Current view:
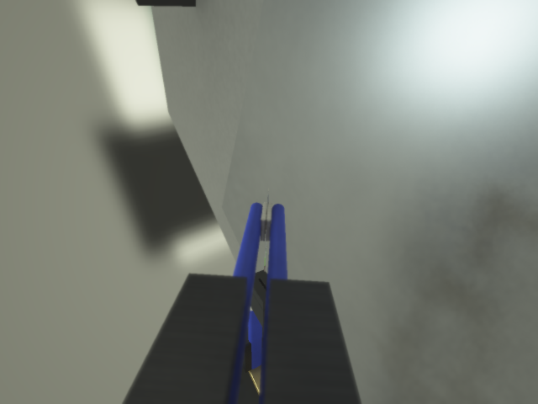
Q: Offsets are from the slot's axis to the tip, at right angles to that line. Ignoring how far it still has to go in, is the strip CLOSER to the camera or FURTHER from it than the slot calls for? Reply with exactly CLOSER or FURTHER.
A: CLOSER
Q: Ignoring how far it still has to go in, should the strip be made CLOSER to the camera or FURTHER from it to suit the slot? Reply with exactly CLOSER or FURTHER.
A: FURTHER
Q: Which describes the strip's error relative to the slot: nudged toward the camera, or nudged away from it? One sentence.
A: It's nudged toward the camera.
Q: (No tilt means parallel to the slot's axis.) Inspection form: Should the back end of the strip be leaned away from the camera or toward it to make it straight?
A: The back end should be leaned 1.8° toward the camera.
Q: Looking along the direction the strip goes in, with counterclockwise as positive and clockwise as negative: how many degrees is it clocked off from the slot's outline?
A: -31.9°
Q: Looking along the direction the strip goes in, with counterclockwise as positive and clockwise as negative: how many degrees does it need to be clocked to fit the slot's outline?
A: 31.9°
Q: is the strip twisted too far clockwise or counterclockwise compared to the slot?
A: clockwise
